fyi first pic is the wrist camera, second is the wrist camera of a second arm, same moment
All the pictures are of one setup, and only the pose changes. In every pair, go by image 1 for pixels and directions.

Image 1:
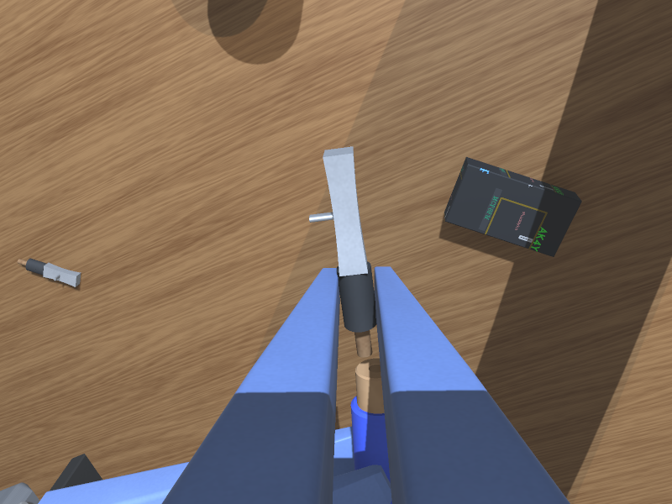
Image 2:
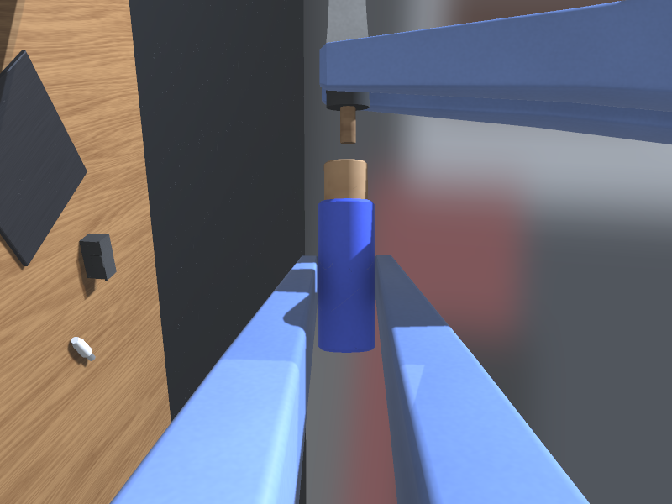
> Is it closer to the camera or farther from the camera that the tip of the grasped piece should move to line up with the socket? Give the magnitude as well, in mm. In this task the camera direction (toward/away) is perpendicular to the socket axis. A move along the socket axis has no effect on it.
farther, 0.6 mm

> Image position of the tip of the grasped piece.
[364, 353]

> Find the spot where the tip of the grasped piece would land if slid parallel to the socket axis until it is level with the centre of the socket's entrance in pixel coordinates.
[365, 369]

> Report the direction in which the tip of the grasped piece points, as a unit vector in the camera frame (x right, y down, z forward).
[0.13, 0.94, 0.31]

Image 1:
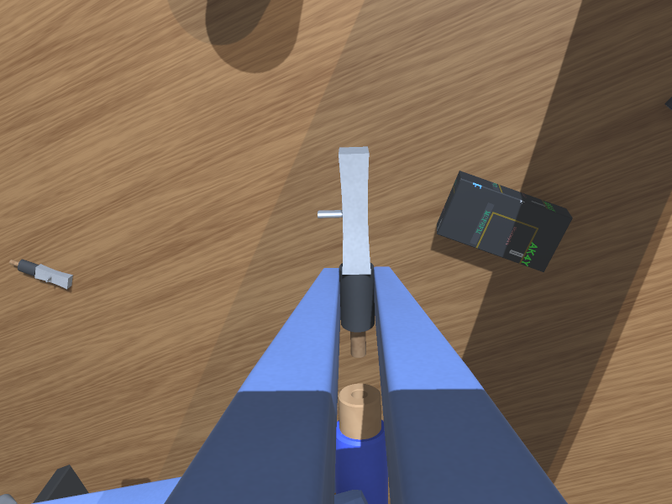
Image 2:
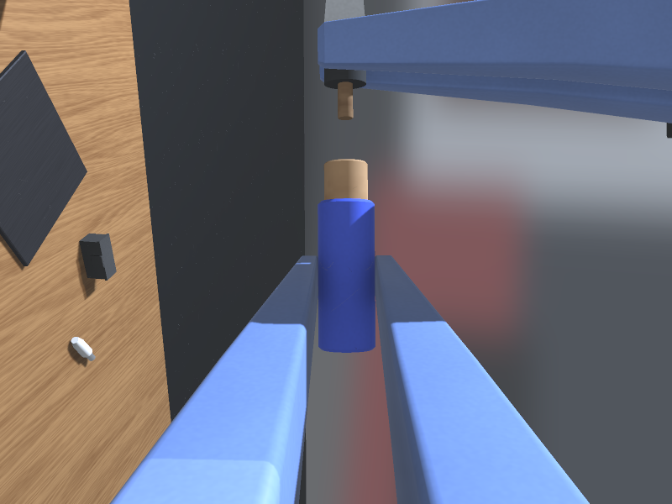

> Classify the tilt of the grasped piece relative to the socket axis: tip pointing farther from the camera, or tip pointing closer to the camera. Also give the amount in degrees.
0 deg

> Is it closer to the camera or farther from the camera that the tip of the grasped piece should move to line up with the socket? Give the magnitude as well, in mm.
0.0 mm

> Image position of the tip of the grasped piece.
[358, 354]

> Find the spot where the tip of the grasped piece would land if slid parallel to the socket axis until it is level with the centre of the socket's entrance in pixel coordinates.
[359, 393]

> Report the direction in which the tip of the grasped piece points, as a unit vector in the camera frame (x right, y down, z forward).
[0.03, 0.95, 0.31]

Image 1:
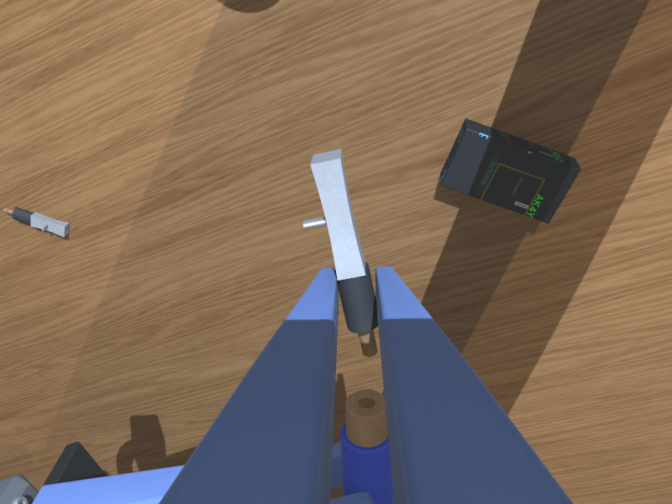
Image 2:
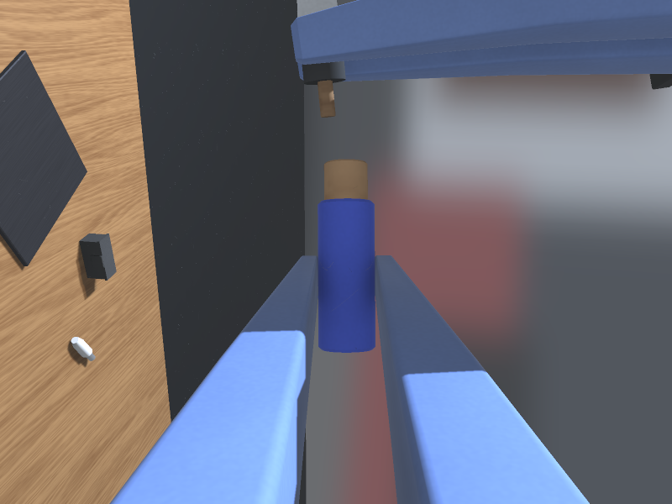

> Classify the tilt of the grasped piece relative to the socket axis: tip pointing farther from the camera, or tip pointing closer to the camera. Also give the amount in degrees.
closer, 5 deg

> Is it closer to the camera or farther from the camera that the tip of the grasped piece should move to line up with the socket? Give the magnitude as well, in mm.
closer, 4.0 mm

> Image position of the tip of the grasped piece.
[370, 352]

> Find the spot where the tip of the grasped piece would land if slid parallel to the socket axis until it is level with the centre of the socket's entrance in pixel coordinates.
[370, 391]

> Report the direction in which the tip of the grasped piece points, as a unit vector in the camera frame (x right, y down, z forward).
[0.21, 0.91, 0.35]
